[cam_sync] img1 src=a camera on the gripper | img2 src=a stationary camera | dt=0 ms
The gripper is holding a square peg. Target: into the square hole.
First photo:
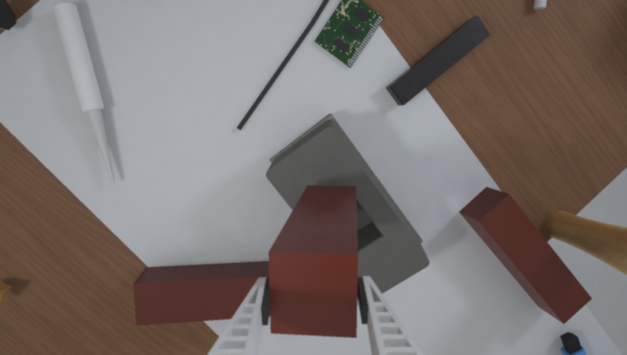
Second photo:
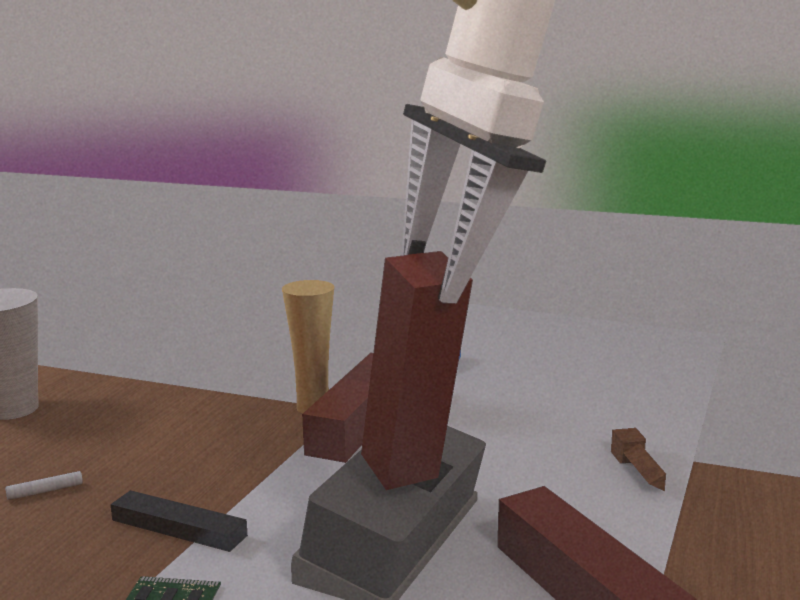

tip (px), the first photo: (331, 209)
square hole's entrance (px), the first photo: (349, 230)
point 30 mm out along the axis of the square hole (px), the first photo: (351, 250)
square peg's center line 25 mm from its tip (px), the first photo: (329, 219)
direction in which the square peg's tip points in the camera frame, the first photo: [0.10, -0.18, 0.98]
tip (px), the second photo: (399, 465)
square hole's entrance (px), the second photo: (416, 466)
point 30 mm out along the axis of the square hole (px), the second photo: (426, 422)
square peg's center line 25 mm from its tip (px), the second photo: (404, 429)
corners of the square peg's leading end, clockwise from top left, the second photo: (360, 454), (411, 442), (438, 477), (386, 490)
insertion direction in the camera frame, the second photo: [-0.18, 0.90, 0.40]
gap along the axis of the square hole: 12.5 mm
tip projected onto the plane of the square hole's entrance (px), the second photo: (395, 484)
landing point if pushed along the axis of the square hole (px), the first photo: (331, 202)
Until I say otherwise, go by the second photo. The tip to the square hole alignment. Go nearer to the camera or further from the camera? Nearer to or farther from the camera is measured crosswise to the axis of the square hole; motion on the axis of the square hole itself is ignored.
further
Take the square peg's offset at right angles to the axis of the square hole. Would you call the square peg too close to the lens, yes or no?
Yes
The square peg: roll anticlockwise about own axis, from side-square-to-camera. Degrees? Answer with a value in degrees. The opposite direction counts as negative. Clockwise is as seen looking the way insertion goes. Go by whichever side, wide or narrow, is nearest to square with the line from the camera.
32
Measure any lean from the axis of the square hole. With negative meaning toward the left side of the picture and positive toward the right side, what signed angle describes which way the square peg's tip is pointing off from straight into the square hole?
+3°
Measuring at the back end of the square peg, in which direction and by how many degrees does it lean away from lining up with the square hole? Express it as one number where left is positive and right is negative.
+3°
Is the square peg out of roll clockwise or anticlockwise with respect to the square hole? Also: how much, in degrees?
36° clockwise
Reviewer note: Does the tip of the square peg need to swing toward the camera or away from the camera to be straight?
The tip needs to swing 6° toward the camera.
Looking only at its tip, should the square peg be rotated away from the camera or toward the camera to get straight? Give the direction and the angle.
Toward the camera, 6°
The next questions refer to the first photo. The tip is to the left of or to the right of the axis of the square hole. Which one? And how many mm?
11.7 mm left
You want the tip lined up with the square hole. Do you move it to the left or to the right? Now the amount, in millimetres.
11.7 mm right
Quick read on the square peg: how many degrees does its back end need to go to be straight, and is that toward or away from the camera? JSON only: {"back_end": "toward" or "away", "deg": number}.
{"back_end": "away", "deg": 6}
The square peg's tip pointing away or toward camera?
away
